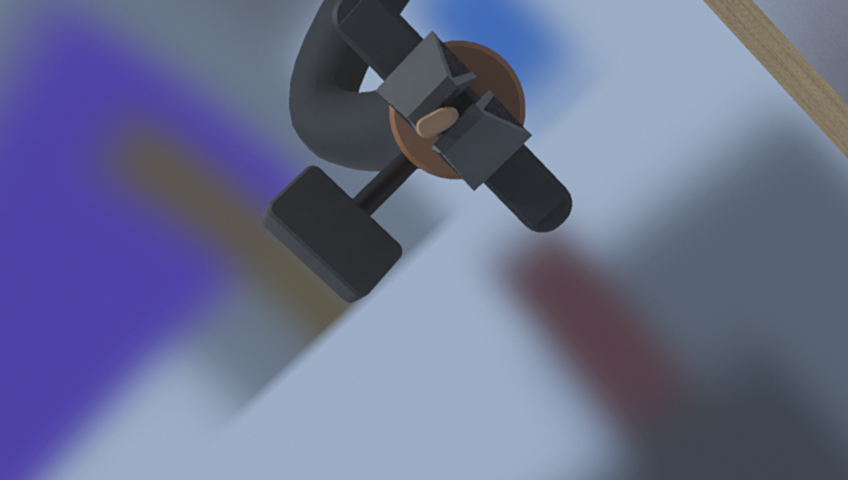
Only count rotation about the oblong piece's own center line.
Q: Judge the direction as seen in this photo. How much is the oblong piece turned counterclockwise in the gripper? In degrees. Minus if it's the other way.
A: -17.1

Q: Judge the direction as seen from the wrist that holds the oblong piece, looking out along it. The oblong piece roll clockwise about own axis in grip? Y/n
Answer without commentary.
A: No

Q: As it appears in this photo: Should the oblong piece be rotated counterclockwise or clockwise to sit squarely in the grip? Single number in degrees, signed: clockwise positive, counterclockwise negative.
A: -17.1

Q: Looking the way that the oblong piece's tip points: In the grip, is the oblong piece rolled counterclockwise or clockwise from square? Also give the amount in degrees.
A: Counterclockwise, 17.1 degrees
